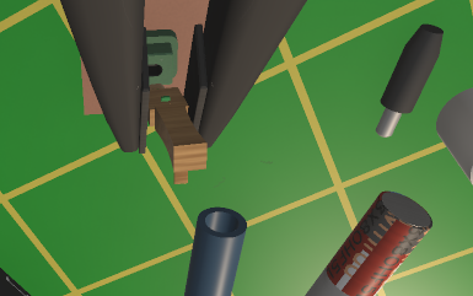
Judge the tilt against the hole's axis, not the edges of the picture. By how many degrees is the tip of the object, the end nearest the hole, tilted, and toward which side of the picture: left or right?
7° to the left

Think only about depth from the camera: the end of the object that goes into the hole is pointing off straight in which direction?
Away from the camera
